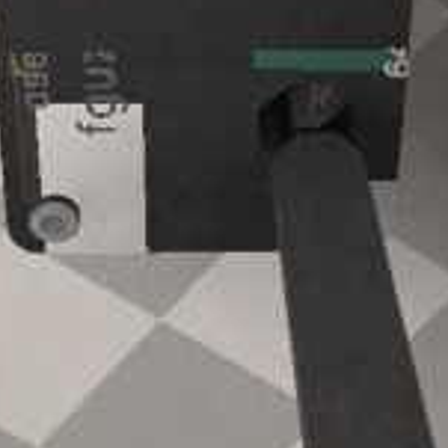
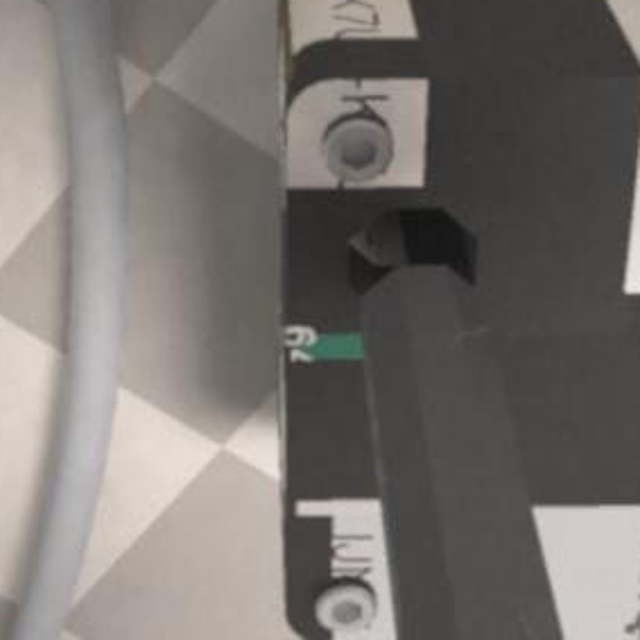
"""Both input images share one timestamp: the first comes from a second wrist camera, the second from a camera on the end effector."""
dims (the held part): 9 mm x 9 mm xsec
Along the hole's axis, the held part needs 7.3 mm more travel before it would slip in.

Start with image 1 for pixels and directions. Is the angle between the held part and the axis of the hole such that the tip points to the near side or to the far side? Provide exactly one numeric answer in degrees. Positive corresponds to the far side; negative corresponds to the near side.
0
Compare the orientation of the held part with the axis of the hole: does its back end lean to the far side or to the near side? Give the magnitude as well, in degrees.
0°
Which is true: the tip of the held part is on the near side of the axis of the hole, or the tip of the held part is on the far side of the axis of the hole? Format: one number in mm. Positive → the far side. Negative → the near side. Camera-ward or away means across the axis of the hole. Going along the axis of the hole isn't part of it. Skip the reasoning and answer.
0.3
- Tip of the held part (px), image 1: [316, 170]
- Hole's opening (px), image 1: [307, 126]
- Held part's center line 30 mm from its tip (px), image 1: [360, 409]
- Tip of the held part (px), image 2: [420, 315]
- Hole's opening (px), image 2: [412, 263]
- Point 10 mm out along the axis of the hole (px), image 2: [427, 341]
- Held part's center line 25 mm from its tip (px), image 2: [465, 568]
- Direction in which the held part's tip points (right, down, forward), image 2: [-0.02, -0.39, 0.92]
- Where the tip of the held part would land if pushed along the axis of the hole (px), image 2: [410, 260]
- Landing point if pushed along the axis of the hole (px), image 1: [309, 128]
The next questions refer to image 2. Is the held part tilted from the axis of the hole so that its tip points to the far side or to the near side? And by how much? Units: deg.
0°
